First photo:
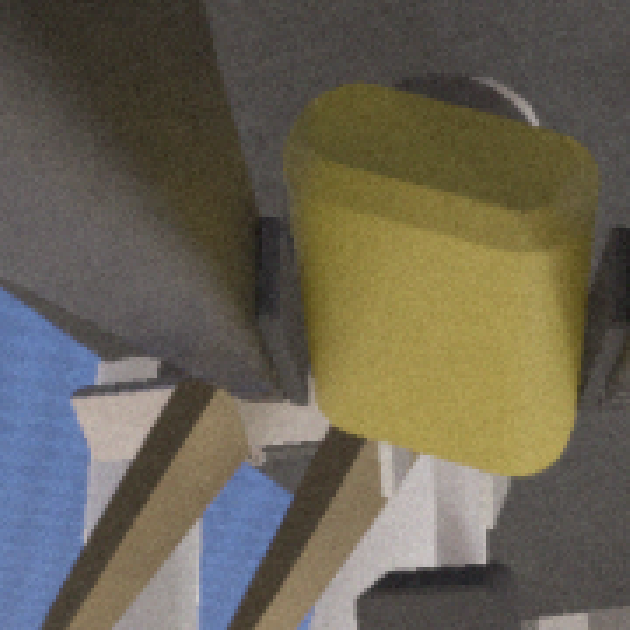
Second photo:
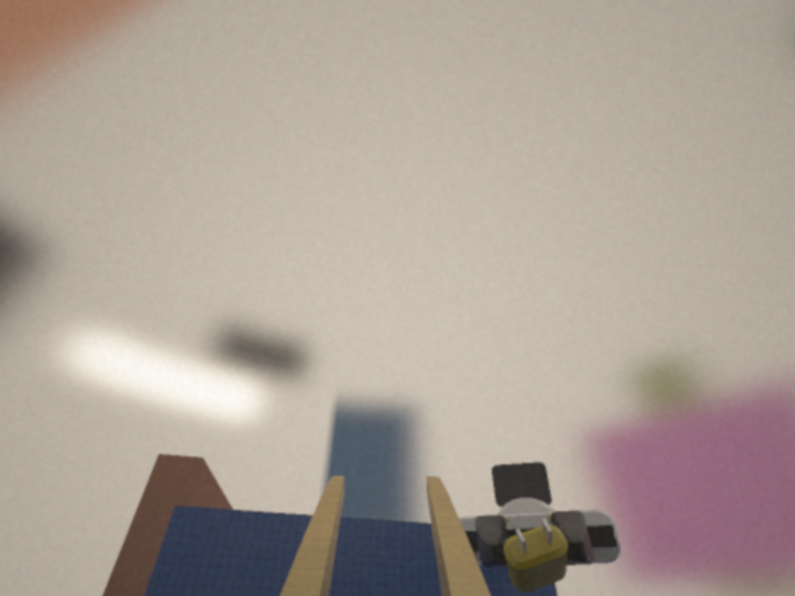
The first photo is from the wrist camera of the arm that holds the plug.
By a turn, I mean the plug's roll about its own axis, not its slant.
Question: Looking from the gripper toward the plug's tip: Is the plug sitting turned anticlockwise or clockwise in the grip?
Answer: clockwise

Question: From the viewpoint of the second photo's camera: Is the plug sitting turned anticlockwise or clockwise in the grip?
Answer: anticlockwise

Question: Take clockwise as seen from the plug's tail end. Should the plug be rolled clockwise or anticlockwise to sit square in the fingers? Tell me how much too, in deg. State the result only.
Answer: anticlockwise, 18 deg

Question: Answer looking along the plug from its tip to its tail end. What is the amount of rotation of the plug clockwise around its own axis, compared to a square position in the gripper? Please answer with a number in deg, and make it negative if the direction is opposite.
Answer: -18
